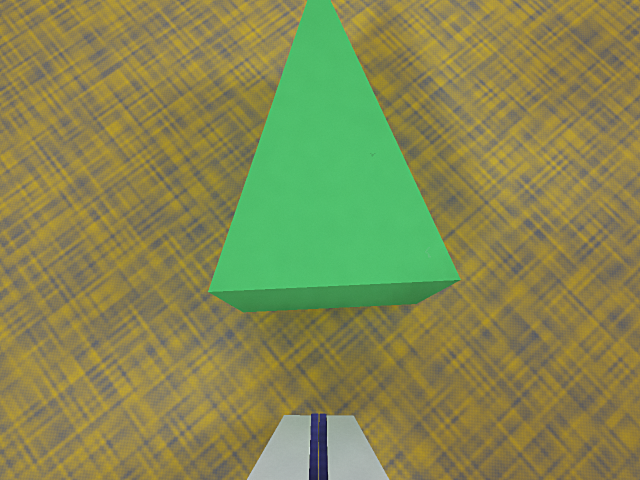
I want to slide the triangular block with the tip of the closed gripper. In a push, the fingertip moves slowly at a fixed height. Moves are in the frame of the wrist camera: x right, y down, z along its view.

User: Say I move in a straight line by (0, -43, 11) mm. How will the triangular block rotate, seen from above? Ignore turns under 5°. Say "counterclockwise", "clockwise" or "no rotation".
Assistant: no rotation

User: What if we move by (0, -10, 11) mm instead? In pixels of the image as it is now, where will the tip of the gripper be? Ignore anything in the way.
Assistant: (318, 369)

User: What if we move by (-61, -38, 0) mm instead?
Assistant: (62, 266)
